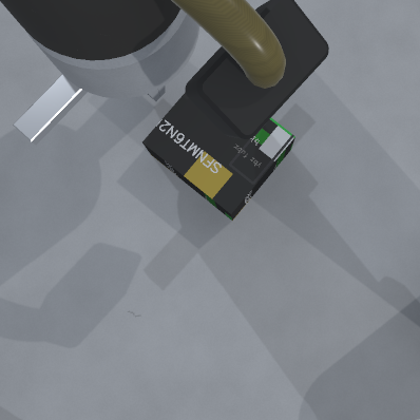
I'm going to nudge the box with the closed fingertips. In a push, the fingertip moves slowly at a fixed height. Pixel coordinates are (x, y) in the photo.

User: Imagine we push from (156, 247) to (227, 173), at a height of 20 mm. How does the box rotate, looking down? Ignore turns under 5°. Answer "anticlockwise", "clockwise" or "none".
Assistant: anticlockwise
